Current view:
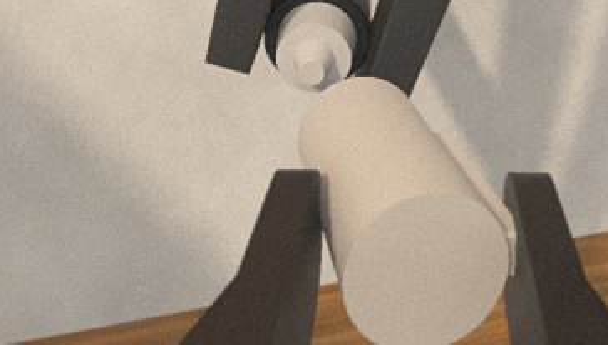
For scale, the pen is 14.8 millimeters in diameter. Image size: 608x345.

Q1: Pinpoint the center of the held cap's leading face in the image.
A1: [358, 134]

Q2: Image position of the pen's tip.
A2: [311, 73]

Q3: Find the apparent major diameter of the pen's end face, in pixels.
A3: 26 px

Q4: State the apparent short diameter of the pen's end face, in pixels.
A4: 24 px

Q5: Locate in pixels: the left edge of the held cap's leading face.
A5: [297, 134]

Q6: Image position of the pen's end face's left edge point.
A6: [298, 72]

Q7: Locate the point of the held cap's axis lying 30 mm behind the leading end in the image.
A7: [406, 231]

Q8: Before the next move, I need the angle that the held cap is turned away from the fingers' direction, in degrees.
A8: 16°

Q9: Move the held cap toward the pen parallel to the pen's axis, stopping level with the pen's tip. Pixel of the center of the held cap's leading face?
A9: [360, 95]

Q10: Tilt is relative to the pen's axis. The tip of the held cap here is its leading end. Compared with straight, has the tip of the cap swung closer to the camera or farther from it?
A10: farther

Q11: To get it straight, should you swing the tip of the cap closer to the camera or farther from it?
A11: closer

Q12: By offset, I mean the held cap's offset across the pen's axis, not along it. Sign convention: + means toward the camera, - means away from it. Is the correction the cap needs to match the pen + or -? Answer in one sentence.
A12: The correction is +.

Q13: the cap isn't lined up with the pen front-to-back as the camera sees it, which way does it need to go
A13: forward, toward the camera

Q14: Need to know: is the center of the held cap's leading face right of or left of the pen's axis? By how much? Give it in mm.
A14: right, 8.7 mm

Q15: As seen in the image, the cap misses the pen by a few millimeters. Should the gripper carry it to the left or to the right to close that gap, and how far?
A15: To the left, 8.7 mm

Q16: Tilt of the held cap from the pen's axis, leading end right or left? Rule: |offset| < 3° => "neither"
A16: left

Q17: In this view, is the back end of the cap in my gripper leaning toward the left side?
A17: No
